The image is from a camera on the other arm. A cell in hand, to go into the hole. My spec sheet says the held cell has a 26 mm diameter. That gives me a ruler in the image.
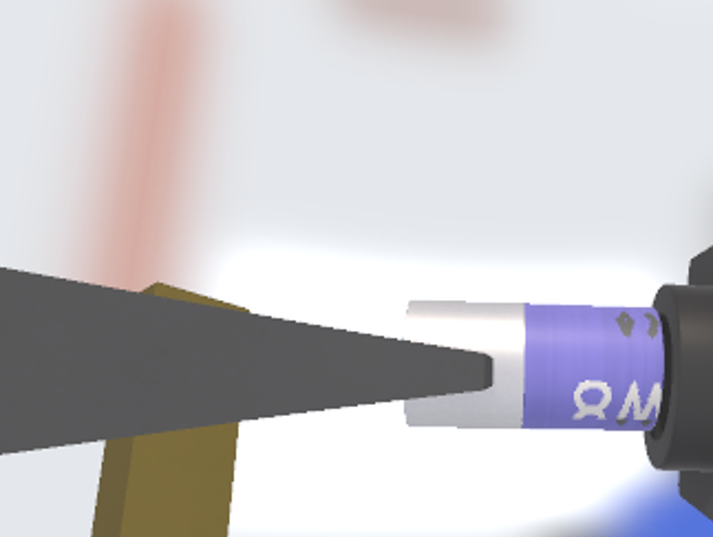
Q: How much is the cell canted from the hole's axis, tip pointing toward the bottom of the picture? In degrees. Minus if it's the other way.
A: -1
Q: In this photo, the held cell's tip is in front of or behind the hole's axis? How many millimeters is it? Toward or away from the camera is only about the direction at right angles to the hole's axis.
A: Can't tell exactly from this view: probably between 10.0 mm in front and 1.0 mm behind. I'd look again from closer, or from another side.
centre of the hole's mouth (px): (657,377)
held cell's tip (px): (651,369)
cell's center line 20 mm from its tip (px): (556,367)
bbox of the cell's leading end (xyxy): [639, 307, 665, 431]
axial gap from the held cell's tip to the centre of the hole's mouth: 1.7 mm
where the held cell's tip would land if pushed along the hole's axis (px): (659,369)
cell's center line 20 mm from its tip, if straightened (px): (556,365)
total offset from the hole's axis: 1.9 mm
